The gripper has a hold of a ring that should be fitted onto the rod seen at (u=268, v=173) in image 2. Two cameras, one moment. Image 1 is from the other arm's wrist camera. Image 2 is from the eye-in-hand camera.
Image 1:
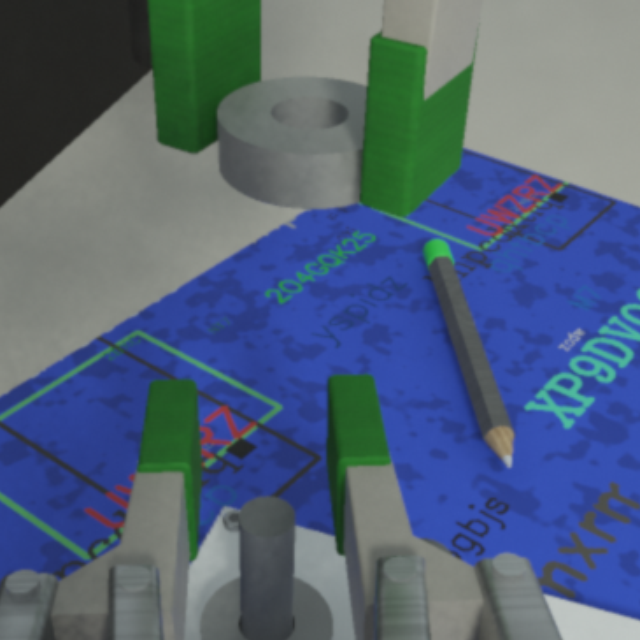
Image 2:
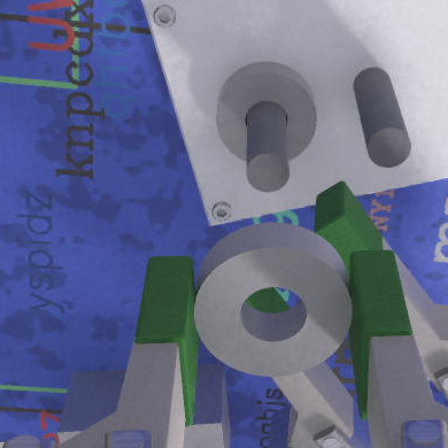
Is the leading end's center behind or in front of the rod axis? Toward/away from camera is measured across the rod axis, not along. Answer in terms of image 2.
in front

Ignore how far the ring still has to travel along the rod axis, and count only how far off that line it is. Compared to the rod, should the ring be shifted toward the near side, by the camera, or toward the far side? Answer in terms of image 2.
Toward the far side, 12 mm.
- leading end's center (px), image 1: (308, 166)
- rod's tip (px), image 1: (267, 516)
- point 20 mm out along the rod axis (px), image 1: (267, 443)
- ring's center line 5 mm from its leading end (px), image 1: (309, 138)
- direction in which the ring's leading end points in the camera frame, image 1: [-0.02, 0.78, 0.63]
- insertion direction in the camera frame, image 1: [-0.02, 0.78, 0.63]
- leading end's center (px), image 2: (272, 287)
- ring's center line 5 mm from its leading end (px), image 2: (273, 301)
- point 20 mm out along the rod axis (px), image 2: (268, 209)
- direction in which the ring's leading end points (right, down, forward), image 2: [-0.04, -0.54, 0.84]
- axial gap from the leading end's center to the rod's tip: 74 mm
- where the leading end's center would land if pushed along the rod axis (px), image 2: (268, 131)
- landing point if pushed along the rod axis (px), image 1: (299, 482)
